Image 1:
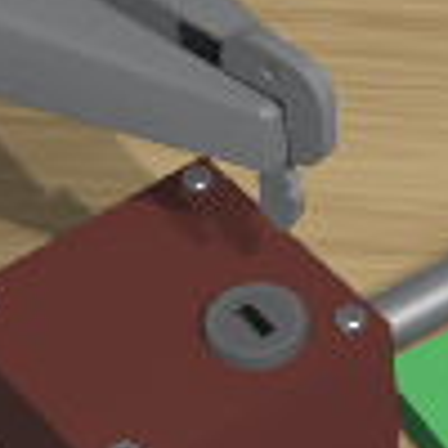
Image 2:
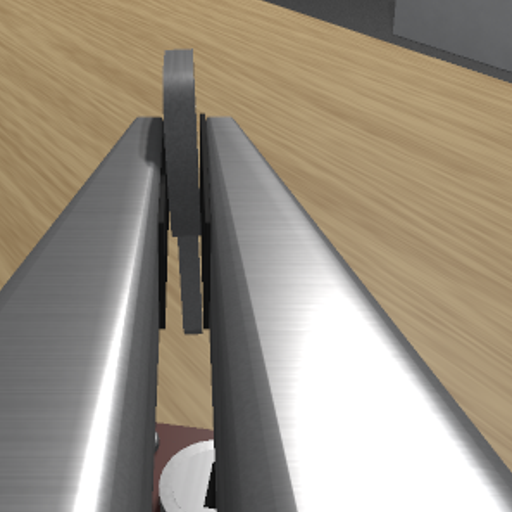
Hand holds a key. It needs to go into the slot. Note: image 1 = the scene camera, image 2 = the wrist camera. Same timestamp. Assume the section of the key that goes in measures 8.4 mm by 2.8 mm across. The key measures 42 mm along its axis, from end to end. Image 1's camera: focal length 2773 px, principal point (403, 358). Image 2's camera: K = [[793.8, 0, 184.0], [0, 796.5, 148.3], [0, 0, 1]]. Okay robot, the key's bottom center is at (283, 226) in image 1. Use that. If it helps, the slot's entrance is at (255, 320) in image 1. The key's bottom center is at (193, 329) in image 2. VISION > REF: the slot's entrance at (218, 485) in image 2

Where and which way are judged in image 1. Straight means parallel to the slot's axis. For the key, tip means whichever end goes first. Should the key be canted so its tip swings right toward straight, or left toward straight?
Right
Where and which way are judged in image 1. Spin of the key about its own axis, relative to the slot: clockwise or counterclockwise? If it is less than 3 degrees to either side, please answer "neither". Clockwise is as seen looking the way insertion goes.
Counterclockwise
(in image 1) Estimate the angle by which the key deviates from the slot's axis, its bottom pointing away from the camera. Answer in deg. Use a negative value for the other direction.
0
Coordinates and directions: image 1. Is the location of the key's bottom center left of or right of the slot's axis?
Right
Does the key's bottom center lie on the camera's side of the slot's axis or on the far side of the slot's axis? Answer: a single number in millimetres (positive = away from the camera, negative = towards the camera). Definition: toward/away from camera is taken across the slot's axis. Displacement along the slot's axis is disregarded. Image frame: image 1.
-2
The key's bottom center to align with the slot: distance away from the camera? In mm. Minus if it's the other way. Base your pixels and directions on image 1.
2
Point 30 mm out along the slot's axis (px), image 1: (242, 202)
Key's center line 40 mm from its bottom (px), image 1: (277, 53)
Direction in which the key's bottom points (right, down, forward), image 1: [-0.01, 0.67, 0.74]
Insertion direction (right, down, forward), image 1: [0.04, 0.67, 0.74]
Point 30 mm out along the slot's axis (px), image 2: (217, 329)
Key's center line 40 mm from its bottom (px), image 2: (179, 72)
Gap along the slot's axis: 25 mm
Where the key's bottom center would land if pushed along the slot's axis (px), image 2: (196, 455)
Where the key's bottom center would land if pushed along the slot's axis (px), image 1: (293, 324)
